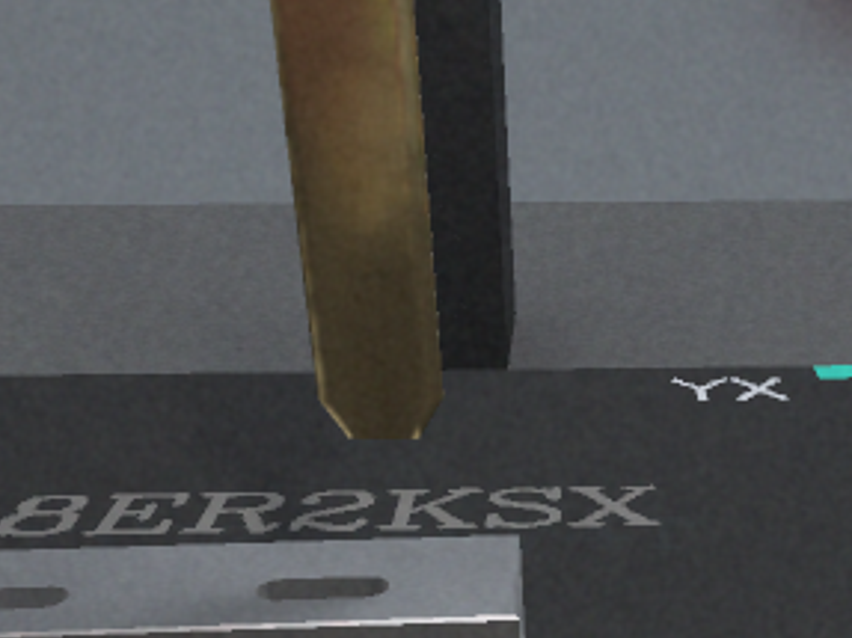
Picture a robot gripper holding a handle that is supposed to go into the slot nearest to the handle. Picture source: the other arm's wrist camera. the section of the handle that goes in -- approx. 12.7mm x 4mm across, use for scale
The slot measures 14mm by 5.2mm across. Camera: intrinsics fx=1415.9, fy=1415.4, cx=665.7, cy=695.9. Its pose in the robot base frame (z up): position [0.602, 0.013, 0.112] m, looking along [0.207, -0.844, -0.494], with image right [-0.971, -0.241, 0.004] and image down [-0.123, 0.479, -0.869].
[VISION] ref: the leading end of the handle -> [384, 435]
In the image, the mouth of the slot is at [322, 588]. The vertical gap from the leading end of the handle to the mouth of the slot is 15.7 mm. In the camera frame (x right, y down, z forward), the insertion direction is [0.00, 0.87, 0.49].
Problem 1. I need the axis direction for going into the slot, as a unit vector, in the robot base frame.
[0.00, 0.00, -1.00]

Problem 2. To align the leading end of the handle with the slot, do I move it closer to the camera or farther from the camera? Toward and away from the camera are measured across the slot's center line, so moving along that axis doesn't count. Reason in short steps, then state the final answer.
Bottom at [384, 435], slot at [322, 588]
Gap along the axis ≈ 15.7 mm
Pushed straight in, it lands at [398, 575]
Its miss has a component of 6.1 px farther from the camera
Scale that way ≈ 3.89 px/mm
Offset = 6.1 / 3.89 = 1.6 mm
Answer: closer

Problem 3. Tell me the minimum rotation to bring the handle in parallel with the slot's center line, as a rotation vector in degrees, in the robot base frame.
[0, 0, 0]

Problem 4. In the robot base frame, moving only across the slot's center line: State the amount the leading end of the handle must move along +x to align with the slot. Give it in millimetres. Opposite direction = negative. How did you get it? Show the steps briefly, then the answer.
Move right ≈ -8.0 mm, along [-0.89, -0.46, 0.00]
Move farther from the camera ≈ -1.6 mm, along [0.46, -0.89, 0.00]
x: -8.0 × -0.89 + -1.6 × 0.46 = 6.4 mm
Answer: 6.4

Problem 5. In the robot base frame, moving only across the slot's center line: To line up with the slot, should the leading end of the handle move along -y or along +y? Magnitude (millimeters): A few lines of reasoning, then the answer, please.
Move right ≈ -8.0 mm, along [-0.89, -0.46, 0.00]
Move farther from the camera ≈ -1.6 mm, along [0.46, -0.89, 0.00]
y: -8.0 × -0.46 + -1.6 × -0.89 = 5.1 mm
Answer: +y, 5.1 mm

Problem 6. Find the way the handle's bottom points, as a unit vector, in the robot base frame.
[0.00, 0.00, -1.00]
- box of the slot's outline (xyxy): [255, 576, 389, 600]
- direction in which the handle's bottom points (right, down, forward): [0.00, 0.87, 0.49]
